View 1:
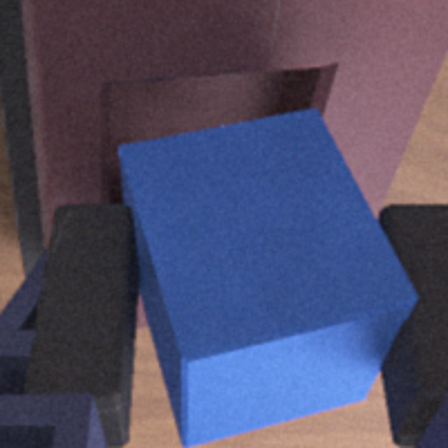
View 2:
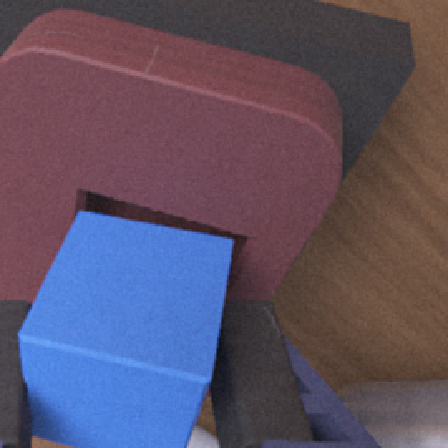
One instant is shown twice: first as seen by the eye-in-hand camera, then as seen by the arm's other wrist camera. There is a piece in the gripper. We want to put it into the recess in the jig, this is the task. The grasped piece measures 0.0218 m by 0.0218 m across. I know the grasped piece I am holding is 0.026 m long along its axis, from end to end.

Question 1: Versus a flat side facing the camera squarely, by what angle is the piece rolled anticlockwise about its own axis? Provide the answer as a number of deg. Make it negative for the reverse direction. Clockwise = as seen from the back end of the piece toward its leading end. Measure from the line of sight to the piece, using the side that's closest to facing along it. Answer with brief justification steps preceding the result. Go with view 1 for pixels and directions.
Across its leading end, its midline runs from (128, 208) to (297, 173)
Square to the camera, that would run from (133, 222) to (297, 158)
So it's rolled about 15° clockwise
So: -15
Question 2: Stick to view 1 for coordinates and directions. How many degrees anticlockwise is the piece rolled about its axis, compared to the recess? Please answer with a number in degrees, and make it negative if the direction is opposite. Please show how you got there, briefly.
Across its leading end, its midline runs from (128, 208) to (297, 173)
Matched to the recess, that would run from (128, 201) to (295, 180)
So it's rolled about 7° anticlockwise
So: 7
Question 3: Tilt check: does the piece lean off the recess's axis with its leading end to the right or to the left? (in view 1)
Right
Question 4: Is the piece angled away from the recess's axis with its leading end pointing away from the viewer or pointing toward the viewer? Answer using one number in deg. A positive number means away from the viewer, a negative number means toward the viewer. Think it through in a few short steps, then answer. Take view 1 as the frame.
If it were straight, the piece would be seen about 48° from end-on
It's seen about 52° from end-on
Its back end leans 52 - 48 = 4° away from the viewer, so its leading end points toward the viewer
So: -4
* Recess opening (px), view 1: (210, 167)
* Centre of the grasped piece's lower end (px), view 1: (214, 190)
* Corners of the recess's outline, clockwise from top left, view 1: (112, 91), (326, 72), (284, 223), (110, 249)
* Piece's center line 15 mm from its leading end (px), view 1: (255, 294)
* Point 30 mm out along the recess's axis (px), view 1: (305, 380)
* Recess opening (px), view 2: (147, 276)
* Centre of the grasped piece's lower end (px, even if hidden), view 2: (146, 281)
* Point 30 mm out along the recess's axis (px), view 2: (97, 439)
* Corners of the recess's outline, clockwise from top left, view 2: (84, 196), (247, 243), (198, 339), (70, 301)
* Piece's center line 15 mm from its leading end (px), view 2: (124, 351)
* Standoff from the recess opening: 2.5 mm
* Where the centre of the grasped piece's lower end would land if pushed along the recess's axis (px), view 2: (149, 270)
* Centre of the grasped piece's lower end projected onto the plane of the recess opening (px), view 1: (208, 176)
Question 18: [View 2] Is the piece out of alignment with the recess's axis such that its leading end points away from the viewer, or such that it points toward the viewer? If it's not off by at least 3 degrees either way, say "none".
Away
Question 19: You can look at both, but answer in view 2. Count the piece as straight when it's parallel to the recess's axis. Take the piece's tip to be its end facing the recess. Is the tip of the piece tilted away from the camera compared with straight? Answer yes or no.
yes
